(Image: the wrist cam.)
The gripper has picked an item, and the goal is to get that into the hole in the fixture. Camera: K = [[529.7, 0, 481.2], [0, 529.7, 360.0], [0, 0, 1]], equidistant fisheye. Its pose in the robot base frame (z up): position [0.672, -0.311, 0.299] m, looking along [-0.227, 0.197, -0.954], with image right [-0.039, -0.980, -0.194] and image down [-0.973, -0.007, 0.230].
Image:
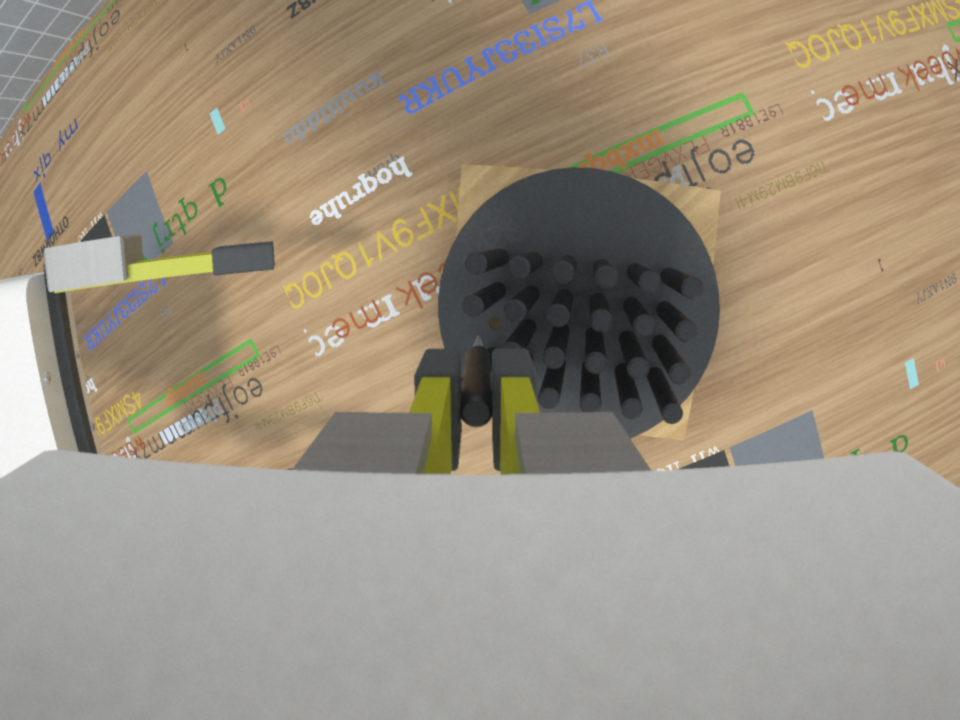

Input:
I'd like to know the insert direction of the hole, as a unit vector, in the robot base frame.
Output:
[0.00, 0.00, -1.00]

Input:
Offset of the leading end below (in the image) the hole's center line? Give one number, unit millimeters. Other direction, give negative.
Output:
-0.3

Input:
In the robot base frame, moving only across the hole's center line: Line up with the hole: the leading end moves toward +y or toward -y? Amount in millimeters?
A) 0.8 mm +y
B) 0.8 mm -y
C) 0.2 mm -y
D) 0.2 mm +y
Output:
B

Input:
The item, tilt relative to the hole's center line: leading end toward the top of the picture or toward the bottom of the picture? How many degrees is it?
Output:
1° up

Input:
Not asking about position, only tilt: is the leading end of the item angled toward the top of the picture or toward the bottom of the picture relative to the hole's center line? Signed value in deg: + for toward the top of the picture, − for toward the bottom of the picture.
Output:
1

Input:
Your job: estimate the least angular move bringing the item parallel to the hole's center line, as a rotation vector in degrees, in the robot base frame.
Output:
[-11, 1, 0]

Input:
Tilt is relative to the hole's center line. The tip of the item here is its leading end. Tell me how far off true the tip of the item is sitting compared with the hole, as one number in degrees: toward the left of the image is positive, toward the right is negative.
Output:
11°

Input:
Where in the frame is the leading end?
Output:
[478, 336]

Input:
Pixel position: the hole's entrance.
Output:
[495, 323]

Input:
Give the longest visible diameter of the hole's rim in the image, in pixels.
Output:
14

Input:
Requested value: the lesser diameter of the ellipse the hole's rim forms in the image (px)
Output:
13

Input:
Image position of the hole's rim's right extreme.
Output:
[502, 323]

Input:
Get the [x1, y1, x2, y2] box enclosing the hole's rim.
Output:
[488, 316, 502, 329]

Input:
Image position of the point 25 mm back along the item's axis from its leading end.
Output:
[477, 350]

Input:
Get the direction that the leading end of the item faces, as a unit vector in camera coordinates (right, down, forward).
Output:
[0.00, -0.25, 0.97]

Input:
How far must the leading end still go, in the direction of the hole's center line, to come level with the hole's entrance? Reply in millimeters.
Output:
Can't tell exactly when looking along the axis: about 33 to 60 mm. A look from the side would settle it.

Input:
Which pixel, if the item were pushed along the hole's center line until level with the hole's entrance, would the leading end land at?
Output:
[493, 322]

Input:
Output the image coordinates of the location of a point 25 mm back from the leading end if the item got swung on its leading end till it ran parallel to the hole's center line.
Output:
[465, 349]

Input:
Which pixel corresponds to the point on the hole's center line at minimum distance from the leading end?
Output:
[480, 337]
